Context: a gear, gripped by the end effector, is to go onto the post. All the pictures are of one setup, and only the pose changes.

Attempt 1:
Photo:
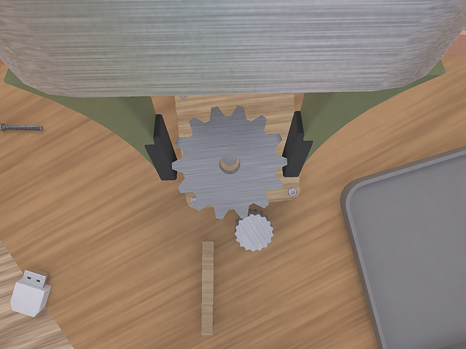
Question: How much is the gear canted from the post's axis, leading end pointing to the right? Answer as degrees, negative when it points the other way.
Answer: 0
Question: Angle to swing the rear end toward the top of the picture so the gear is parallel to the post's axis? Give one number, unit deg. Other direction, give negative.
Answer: 0
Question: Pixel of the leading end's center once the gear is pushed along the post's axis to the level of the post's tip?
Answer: (229, 158)
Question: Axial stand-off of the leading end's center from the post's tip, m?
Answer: Hard to tell when looking along the axis: roughly 0.009 to 0.025 m. A look from the side would settle it.

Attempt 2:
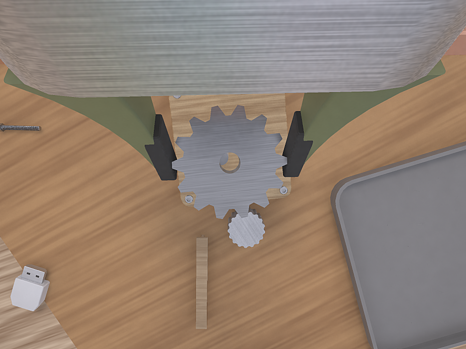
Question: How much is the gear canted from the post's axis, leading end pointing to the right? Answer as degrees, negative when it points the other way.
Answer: -1
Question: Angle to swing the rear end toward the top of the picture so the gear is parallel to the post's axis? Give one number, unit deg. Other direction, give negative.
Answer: -2
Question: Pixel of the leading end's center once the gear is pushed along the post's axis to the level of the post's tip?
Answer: (229, 156)
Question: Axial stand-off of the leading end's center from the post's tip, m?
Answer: Hard to tell when looking along the axis: roughly 0.014 to 0.030 m. A look from the side would settle it.

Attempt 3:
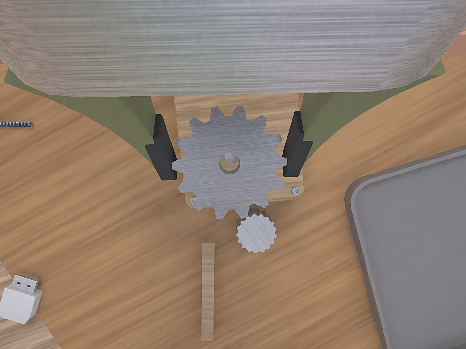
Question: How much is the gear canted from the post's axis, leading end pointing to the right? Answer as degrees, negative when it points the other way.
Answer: 1
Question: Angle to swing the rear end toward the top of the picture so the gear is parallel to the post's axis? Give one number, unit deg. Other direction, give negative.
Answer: 0
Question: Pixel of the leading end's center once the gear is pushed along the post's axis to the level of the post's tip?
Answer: (229, 159)
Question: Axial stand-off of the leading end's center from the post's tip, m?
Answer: Hard to tell when looking along the axis: roughly 0.001 to 0.017 m. A look from the side would settle it.

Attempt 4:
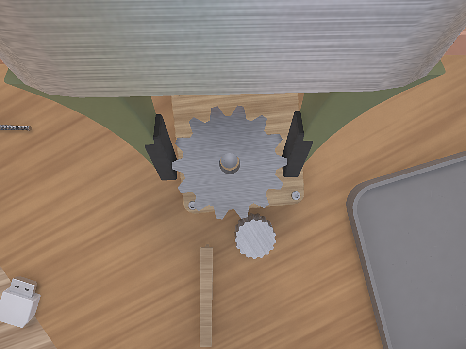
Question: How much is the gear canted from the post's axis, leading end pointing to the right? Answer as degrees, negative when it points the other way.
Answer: 0
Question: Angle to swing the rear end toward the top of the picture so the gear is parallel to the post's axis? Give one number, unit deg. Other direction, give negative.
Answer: 0
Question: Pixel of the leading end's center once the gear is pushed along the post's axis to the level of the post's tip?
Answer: (229, 159)
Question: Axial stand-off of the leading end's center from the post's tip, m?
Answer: Hard to tell when looking along the axis: roughly 0.000 to 0.013 m. A look from the side would settle it.

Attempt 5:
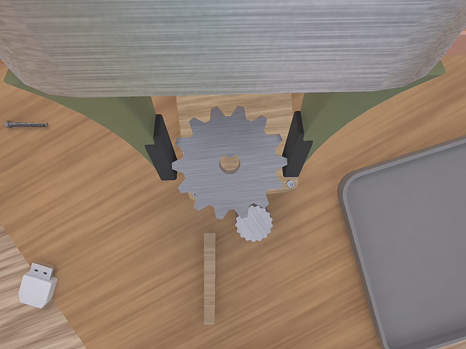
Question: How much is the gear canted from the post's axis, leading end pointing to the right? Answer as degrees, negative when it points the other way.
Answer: 0
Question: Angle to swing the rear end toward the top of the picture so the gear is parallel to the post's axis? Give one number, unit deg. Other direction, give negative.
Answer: 0
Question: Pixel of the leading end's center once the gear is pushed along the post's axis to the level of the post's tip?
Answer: (229, 157)
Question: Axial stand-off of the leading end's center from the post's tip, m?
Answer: Hard to tell when looking along the axis: roughly 0.015 to 0.031 m. A look from the side would settle it.

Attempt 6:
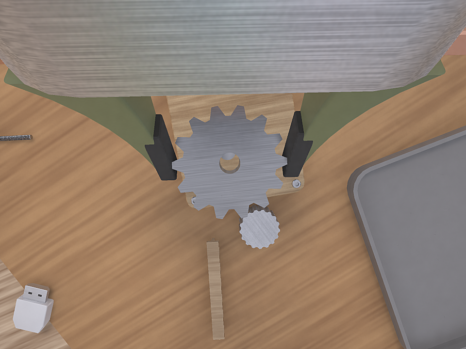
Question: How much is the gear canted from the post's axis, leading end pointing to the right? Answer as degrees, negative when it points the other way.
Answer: 0
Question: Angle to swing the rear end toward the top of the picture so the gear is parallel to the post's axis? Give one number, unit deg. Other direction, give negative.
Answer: -1
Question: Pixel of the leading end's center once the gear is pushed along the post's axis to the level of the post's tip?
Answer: (229, 159)
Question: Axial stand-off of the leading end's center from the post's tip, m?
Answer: Hard to tell when looking along the axis: roughly 0.001 to 0.016 m. A look from the side would settle it.

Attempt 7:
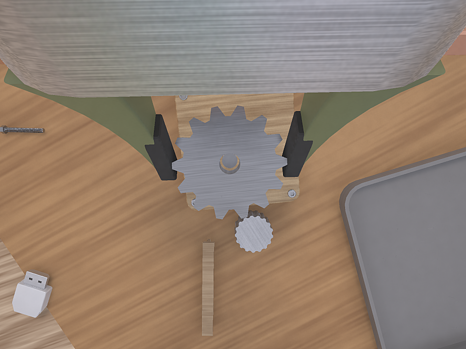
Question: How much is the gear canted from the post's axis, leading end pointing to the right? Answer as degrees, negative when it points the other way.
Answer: 0
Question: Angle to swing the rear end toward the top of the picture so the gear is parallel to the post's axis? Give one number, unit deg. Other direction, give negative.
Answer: 0
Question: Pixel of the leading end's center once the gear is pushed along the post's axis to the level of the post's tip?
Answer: (229, 157)
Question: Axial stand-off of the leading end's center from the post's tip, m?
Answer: Hard to tell when looking along the axis: roughly 0.010 to 0.026 m. A look from the side would settle it.

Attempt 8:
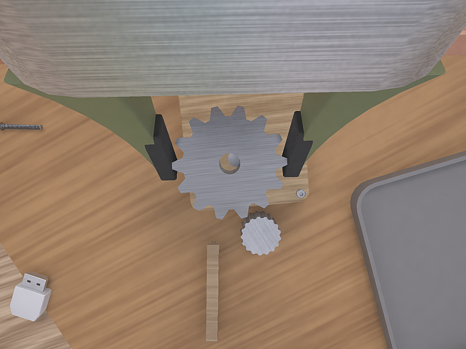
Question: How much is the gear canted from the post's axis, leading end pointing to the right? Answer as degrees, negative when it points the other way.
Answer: -1
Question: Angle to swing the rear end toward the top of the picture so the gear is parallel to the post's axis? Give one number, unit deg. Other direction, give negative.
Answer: 0
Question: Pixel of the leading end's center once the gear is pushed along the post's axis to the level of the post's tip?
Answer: (229, 159)
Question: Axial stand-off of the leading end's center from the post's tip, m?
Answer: Hard to tell when looking along the axis: roughly 0.002 to 0.017 m. A look from the side would settle it.
